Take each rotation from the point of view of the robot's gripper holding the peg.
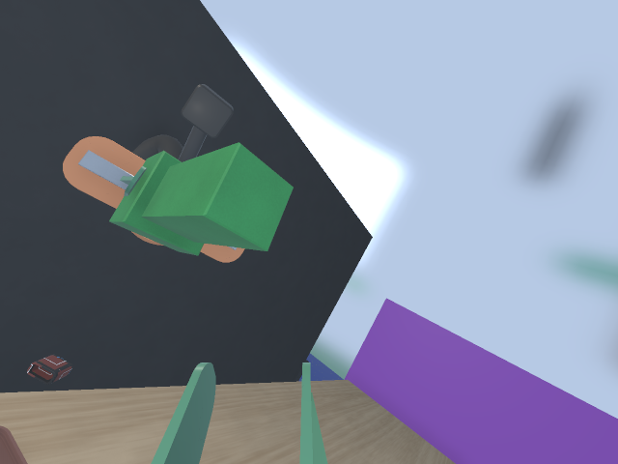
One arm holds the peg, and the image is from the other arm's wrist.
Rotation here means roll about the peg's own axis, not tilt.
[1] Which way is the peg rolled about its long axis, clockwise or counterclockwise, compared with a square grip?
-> Clockwise
